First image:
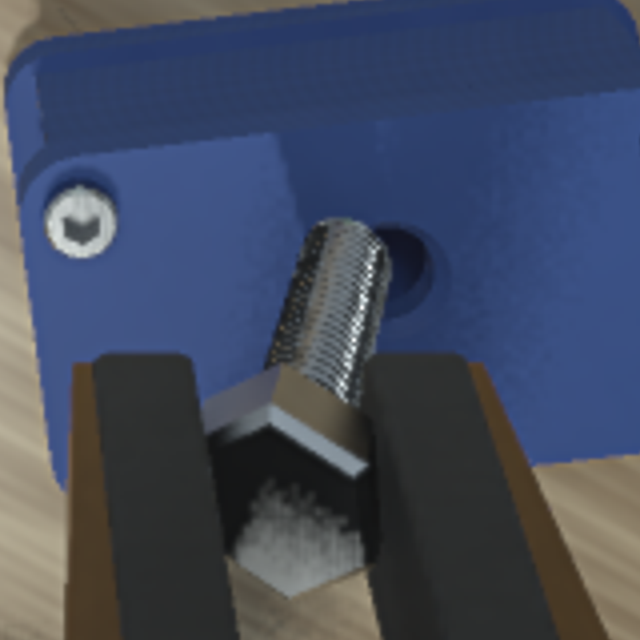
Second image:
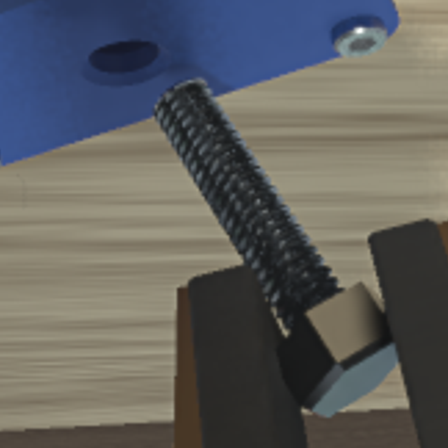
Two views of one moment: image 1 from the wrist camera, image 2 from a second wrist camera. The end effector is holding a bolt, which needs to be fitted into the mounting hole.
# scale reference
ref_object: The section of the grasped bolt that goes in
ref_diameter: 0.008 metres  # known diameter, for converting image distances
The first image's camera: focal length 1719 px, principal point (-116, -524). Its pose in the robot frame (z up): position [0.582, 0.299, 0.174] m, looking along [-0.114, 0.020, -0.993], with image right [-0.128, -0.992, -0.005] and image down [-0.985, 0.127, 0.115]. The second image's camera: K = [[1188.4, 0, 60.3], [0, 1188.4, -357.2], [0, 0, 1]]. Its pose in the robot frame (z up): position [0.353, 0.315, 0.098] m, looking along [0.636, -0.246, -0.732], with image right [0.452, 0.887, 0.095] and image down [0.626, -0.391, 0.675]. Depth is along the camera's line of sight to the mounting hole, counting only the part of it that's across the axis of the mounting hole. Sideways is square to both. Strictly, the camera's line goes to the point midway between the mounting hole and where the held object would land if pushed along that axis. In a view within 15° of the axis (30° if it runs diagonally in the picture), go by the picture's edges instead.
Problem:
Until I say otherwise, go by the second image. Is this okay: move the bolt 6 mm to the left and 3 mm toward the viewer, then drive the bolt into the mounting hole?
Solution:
No. Swing the bolt's rear end 22° to the left and 3° away from the viewer, pivoting on its tip. Then make that move, and push it straight in.

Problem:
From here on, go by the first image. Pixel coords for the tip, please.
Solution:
(346, 258)

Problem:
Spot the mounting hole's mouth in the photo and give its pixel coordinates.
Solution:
(389, 280)

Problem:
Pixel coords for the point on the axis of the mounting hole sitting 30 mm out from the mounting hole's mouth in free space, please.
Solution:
(503, 513)

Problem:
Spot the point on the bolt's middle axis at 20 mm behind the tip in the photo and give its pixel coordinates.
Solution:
(313, 382)

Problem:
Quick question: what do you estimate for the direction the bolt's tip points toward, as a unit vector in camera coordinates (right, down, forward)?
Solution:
[0.38, -0.07, 0.92]

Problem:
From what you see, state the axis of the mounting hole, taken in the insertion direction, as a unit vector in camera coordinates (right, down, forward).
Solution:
[0.01, -0.12, 0.99]

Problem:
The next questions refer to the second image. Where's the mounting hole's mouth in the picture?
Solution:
(125, 64)

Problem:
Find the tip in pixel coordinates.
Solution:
(178, 98)

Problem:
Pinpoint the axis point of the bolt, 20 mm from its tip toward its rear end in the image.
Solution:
(271, 241)

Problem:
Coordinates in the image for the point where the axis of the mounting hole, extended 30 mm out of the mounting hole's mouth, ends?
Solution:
(163, 326)

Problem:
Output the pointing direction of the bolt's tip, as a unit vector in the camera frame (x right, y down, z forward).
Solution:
[-0.45, -0.53, 0.71]

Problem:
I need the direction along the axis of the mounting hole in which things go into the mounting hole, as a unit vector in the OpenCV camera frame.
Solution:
[-0.10, -0.68, 0.73]

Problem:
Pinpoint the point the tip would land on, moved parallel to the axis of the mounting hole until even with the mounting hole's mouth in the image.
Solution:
(173, 69)

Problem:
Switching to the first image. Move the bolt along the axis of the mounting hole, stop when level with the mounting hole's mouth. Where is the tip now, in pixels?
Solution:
(335, 234)

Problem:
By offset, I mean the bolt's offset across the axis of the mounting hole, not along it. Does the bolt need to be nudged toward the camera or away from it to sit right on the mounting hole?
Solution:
Away from it

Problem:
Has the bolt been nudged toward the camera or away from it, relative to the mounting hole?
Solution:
Toward it
